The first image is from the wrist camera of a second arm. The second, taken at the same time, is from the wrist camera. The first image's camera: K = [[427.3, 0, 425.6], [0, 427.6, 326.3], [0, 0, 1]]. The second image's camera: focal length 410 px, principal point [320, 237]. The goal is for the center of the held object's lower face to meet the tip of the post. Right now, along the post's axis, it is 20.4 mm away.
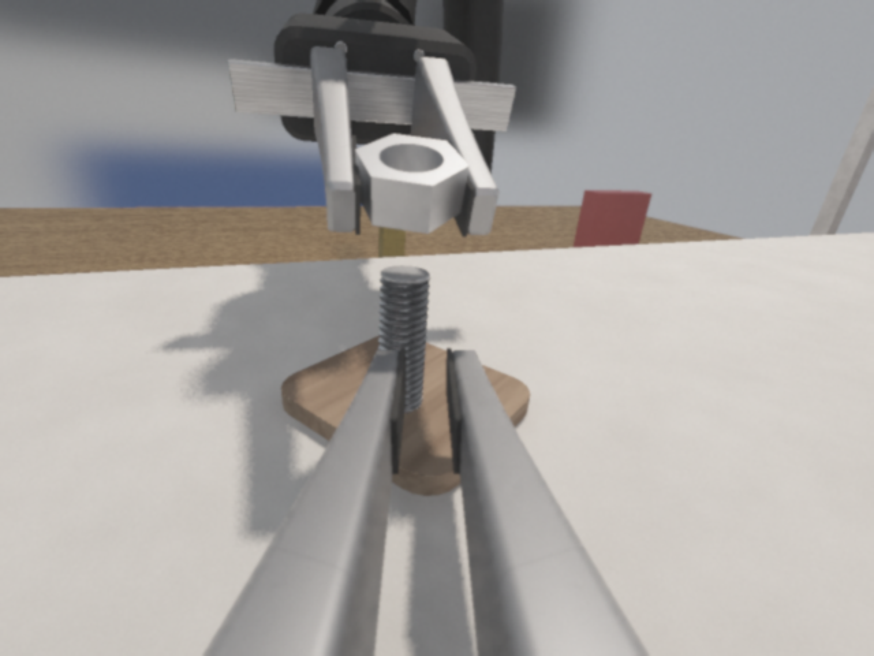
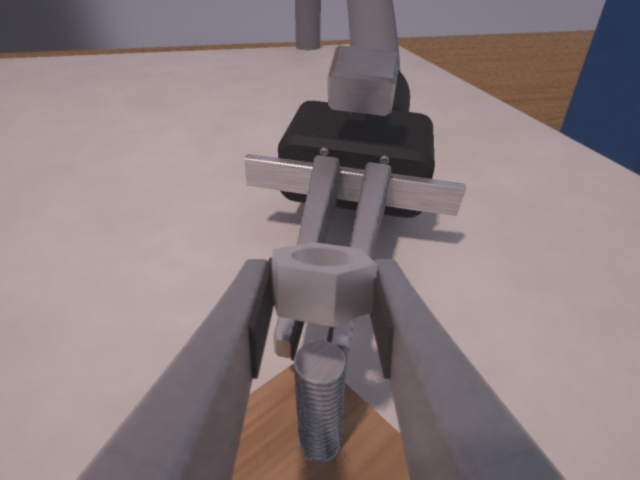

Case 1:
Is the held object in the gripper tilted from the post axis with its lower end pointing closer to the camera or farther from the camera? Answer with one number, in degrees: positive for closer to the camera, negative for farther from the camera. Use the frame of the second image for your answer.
22
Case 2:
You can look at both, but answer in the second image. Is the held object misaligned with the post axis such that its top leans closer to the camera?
no
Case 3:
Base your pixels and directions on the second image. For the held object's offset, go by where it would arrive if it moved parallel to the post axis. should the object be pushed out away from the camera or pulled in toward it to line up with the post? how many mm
pulled in toward the camera, 2.9 mm
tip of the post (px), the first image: [405, 272]
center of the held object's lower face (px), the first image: [409, 205]
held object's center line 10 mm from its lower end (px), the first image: [411, 170]
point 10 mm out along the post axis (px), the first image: [406, 239]
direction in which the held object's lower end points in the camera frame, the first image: [-0.07, 0.69, 0.72]
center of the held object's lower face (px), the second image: [320, 303]
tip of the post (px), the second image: [319, 359]
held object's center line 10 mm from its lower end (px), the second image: [322, 269]
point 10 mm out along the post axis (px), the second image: [319, 337]
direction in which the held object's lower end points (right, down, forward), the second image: [-0.05, 0.97, 0.24]
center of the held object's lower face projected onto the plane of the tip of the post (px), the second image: [320, 351]
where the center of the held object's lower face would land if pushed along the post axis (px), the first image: [406, 275]
